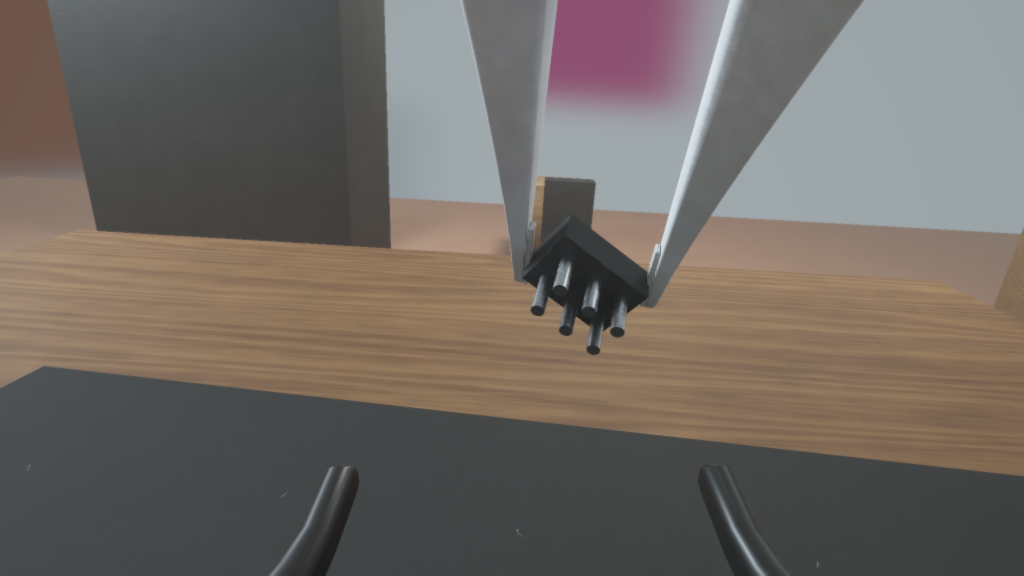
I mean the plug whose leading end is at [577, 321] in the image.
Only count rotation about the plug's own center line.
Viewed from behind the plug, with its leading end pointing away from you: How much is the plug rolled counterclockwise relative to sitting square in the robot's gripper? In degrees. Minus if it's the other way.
31
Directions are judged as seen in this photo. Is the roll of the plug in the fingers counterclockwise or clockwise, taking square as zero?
clockwise
